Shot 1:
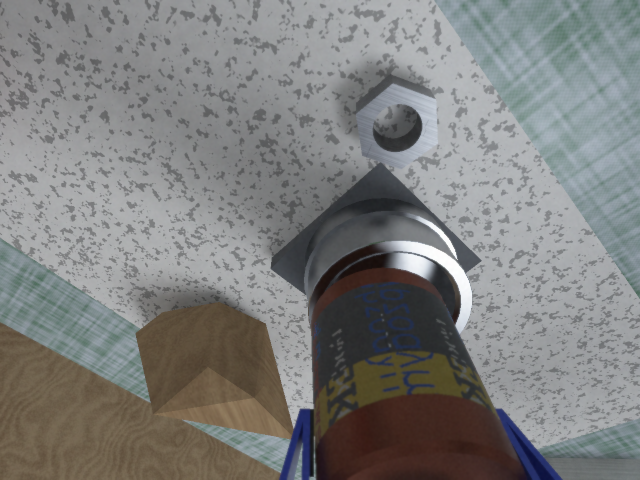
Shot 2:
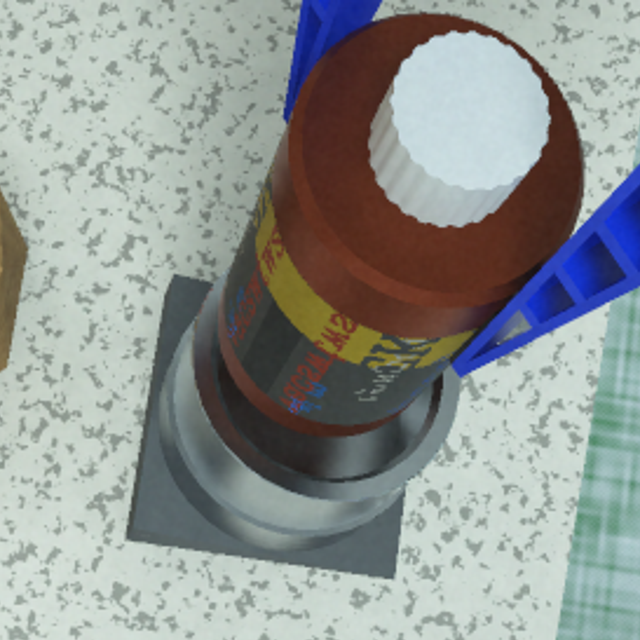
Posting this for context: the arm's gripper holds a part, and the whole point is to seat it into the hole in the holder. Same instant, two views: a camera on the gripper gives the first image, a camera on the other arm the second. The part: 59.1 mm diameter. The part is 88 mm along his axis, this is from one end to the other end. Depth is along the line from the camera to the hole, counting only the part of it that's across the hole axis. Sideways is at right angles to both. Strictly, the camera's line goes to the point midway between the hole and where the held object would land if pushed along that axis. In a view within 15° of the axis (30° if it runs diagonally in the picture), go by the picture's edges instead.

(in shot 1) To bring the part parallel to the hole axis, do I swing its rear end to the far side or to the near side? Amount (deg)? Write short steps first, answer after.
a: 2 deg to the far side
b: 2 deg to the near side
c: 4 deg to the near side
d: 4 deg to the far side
Leading end at (376, 318)
50 mm back along its center line: (401, 422)
If it were straight, that would be at (400, 416)
The difference has a component of 6.2 px to the far side
At about 1.98 px/mm, that's 6.2 / 1.98 = 3.1 mm
Its rear end leans asin(3.1 / 50) = 4° that way, so its leading end points to the near side
Answer: c

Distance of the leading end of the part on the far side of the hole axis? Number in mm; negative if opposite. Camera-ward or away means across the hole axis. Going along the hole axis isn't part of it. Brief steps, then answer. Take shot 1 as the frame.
Shot 1: leading end at (376, 318), hole at (389, 312)
Shot 2: leading end at (325, 331), hole at (328, 366)
Let g be the gap along the axis, d the offset away from shot 1's camera, and s the offset to the right in shot 1
s ≈ -6.4 mm
In shot 1 it looks 1.4 mm out along the axis: 0.64 g + 0.76 d + 0.02 s = 1.4
In shot 2 it looks 6.3 mm out along the axis: 0.53 g - 0.85 d - 0.06 s = 6.3
Solving: g = 6.1 mm, d = -3.1 mm
Answer: -3.1

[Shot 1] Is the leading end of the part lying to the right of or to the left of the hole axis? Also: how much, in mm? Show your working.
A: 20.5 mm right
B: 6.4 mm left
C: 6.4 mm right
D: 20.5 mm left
Leading end at (376, 318), hole at (389, 312)
Gap along the axis ≈ 6.2 mm
Pushed straight in, it lands at (374, 310)
Its miss has a component of 14.0 px left
Scale that way ≈ 2.19 px/mm
Offset = 14.0 / 2.19 = 6.4 mm
Answer: B
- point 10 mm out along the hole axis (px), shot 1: (394, 326)
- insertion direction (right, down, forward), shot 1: [-0.01, -0.47, 0.88]
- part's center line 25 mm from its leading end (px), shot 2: (356, 284)
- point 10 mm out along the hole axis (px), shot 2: (341, 348)
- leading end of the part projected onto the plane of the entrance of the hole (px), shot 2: (318, 342)
